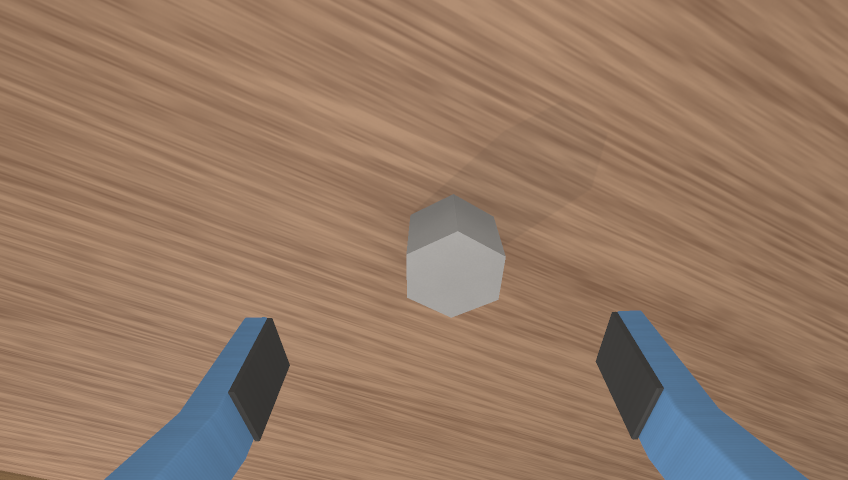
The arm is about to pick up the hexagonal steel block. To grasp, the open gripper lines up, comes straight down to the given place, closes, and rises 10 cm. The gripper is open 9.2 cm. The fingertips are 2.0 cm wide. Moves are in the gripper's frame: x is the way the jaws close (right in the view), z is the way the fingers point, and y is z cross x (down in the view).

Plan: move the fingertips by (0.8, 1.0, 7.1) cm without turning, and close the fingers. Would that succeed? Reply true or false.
true

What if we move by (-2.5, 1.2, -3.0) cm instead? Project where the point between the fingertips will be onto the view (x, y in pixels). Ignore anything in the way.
(336, 472)

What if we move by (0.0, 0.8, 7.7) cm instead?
(436, 227)

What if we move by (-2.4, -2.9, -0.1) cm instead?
(339, 263)

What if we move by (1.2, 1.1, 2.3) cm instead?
(471, 309)

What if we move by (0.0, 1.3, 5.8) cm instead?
(437, 258)

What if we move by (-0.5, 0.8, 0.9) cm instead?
(424, 334)

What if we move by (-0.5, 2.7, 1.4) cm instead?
(427, 361)

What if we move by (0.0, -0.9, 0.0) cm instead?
(439, 317)
